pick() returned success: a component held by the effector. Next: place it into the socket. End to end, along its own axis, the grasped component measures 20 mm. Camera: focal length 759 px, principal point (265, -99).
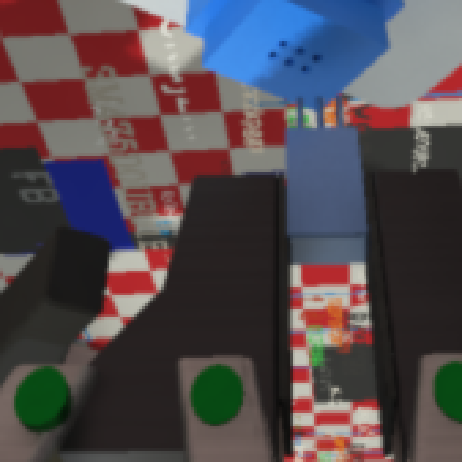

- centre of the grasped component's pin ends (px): (319, 105)
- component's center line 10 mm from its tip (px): (323, 172)
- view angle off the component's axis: 51.1°
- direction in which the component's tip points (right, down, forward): [0.01, -0.59, 0.81]
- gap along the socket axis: 3 mm
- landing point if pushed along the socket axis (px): (318, 86)
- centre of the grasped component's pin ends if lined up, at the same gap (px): (296, 76)
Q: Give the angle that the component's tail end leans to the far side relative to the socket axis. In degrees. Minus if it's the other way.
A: -2.1
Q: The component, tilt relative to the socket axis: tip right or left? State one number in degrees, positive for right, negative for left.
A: 1.1
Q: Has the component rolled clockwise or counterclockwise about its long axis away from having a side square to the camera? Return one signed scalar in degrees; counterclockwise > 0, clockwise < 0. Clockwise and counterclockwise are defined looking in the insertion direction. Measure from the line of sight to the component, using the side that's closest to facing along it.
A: -1.2
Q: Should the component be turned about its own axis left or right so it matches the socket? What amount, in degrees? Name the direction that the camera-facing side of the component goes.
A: 36.1° right
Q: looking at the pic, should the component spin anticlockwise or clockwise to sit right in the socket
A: clockwise
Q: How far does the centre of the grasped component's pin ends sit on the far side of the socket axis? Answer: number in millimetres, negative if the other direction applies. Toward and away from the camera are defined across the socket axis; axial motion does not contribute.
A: 6
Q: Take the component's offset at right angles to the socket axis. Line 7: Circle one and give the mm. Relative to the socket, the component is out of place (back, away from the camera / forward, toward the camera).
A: Back, away from the camera, 6 mm
